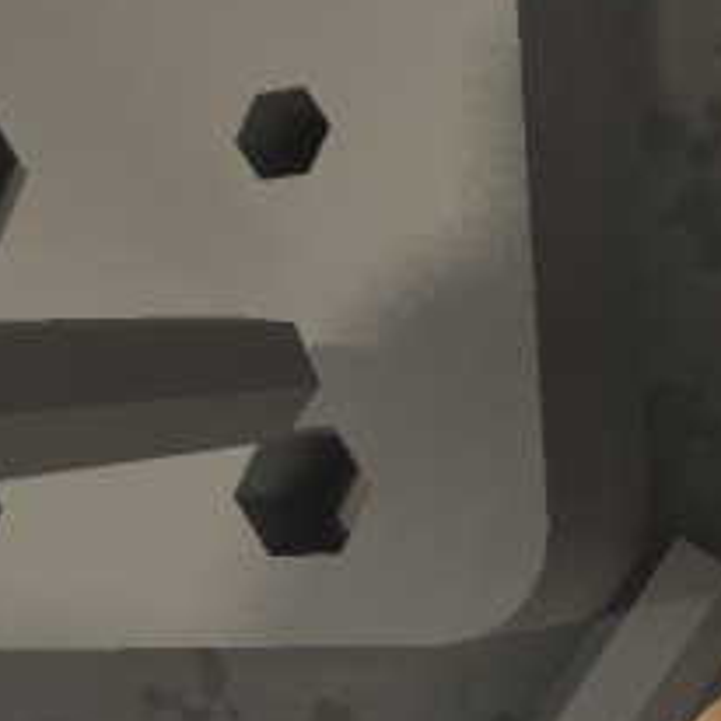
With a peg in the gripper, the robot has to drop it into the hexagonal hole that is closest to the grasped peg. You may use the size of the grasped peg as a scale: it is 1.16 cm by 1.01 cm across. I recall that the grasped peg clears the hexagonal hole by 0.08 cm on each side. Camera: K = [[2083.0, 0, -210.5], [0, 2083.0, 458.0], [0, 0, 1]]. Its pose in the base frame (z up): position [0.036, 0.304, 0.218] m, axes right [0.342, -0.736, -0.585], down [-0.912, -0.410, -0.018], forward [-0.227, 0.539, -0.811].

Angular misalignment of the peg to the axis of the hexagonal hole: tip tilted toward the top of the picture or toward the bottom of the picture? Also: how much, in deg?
Up, 5 degrees
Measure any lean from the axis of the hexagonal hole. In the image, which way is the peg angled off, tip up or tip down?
Tip up
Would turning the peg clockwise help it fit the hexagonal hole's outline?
No.
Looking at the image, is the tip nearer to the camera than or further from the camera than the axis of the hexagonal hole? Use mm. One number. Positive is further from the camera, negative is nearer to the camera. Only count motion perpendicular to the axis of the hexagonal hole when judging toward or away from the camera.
-1.3
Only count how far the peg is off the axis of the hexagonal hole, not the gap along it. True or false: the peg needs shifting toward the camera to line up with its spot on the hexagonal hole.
False
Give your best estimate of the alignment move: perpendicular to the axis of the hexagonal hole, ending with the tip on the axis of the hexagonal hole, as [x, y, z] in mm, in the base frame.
[-9.6, -2.2, 0.0]
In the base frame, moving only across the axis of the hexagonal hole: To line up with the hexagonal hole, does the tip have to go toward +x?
No
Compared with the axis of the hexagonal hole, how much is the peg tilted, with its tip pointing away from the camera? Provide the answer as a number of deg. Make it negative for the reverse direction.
0
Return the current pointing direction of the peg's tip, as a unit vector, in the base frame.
[0.07, 0.04, -1.00]
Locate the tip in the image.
(256, 377)
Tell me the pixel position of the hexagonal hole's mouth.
(301, 492)
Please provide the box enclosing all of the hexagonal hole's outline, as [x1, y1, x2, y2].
[236, 426, 368, 556]
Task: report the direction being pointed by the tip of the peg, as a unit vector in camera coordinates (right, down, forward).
[0.58, -0.06, 0.81]
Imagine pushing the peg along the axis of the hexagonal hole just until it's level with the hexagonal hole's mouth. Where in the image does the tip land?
(322, 386)
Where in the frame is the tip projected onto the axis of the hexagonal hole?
(234, 491)
